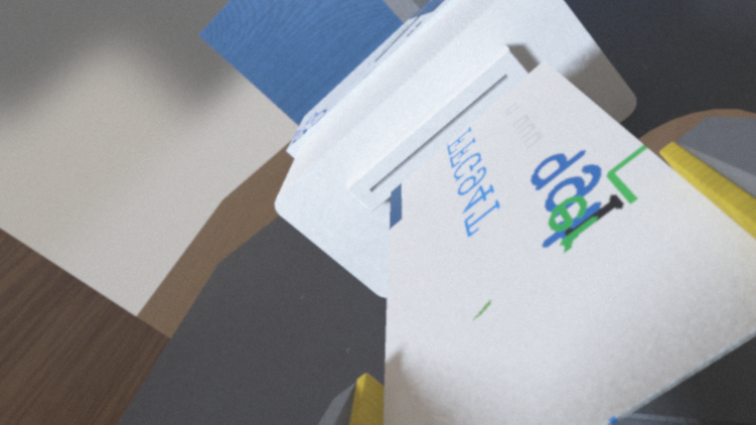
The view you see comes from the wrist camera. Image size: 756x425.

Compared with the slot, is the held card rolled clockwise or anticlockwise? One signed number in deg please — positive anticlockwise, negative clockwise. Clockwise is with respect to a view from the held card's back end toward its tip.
0.8
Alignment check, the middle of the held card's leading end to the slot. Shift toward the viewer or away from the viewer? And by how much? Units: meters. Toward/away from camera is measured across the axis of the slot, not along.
0.0057 m away
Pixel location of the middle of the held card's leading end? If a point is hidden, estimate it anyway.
(464, 130)
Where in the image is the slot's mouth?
(436, 135)
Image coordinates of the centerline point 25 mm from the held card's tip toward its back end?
(479, 172)
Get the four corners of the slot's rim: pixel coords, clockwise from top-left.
(371, 187), (503, 75), (506, 79), (374, 190)
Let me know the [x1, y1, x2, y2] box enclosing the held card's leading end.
[394, 63, 541, 190]
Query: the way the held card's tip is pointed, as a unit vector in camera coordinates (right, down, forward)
[-0.05, -0.38, 0.92]
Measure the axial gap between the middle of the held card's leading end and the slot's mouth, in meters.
0.0148
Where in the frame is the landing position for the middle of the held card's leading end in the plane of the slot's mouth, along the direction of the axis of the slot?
(458, 111)
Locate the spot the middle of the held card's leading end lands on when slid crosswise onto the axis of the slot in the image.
(440, 156)
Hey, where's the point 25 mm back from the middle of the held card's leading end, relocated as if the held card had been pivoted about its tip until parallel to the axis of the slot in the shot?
(479, 172)
